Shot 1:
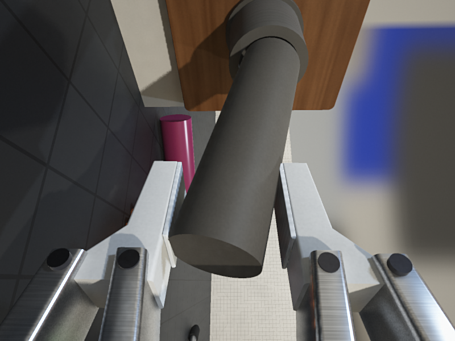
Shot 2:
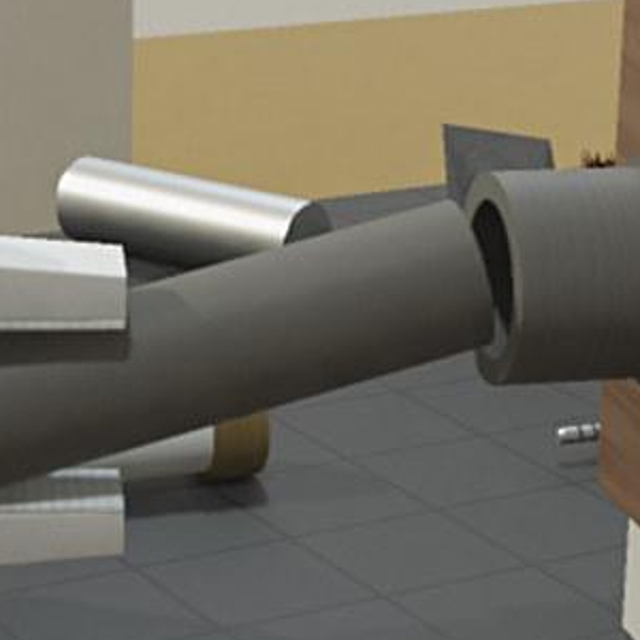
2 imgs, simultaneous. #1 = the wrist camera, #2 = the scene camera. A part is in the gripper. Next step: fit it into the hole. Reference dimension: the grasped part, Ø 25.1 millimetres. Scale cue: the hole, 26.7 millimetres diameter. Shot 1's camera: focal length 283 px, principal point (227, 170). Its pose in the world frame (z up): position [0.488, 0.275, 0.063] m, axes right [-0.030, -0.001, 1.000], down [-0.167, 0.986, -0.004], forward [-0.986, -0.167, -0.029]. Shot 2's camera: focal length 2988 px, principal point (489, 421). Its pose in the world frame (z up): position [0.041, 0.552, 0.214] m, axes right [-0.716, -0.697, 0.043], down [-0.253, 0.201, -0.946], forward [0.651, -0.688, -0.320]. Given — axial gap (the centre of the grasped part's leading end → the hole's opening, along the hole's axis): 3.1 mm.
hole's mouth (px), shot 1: (268, 65)
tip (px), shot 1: (270, 65)
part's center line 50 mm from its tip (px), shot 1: (246, 146)
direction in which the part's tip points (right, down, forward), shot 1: [0.25, -0.76, 0.59]
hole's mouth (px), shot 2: (489, 279)
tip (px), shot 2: (468, 272)
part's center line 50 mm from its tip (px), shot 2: (179, 355)
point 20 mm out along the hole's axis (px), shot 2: (372, 284)
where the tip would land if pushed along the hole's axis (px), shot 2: (486, 271)
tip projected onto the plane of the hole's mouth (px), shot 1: (270, 61)
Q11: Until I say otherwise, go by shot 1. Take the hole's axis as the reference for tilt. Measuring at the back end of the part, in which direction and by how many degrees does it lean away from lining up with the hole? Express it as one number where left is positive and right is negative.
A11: +13.5°
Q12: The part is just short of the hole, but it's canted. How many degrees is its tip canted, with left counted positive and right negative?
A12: -13.5°
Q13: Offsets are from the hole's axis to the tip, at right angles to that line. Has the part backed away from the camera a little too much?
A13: No
